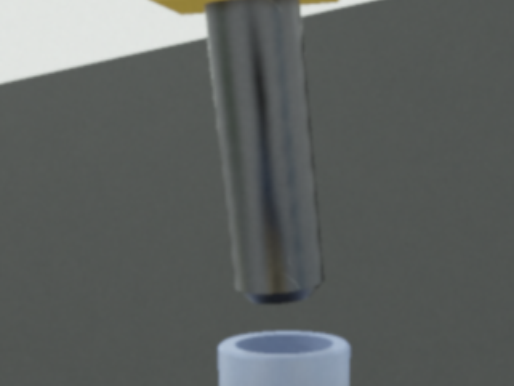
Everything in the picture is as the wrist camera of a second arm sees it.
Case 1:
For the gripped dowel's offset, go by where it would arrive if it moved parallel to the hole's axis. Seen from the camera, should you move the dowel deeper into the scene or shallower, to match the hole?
Deeper

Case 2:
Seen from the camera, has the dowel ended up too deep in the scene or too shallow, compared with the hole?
Too shallow

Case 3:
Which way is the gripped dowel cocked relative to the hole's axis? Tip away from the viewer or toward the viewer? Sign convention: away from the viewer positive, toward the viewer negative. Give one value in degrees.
4.0

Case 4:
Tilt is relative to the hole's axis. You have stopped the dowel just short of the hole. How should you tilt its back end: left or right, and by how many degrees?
Right, 4.9°
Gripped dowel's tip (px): (281, 297)
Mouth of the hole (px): (284, 343)
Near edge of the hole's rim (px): (284, 354)
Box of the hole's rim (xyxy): [234, 334, 333, 354]
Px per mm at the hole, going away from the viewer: 1.4
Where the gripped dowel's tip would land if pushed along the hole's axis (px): (281, 348)
